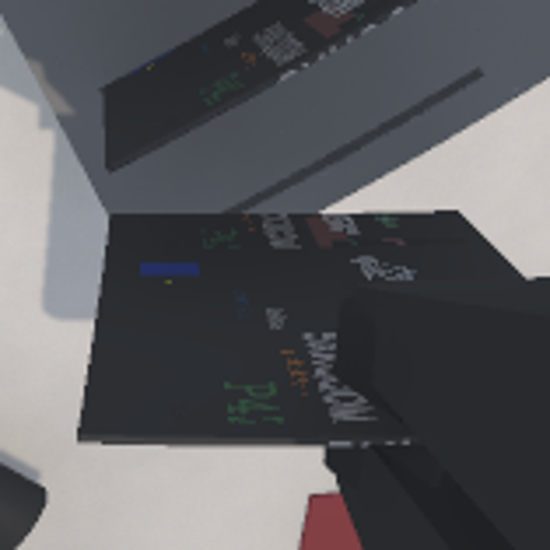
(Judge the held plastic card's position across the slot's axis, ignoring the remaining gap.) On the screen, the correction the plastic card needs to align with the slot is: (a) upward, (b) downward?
(a) upward
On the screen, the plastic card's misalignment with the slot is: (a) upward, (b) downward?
(b) downward
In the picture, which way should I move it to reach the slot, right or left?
right
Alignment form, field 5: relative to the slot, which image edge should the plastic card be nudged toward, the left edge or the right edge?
Right edge
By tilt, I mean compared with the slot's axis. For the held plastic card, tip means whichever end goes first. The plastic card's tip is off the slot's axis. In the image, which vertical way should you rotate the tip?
Up
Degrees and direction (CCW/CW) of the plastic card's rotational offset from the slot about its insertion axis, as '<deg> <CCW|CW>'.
28 CW
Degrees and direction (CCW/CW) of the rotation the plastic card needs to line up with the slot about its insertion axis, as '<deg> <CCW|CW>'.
28 CCW
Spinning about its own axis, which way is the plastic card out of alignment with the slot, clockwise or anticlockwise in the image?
It's out clockwise.
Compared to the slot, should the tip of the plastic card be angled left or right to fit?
Left.
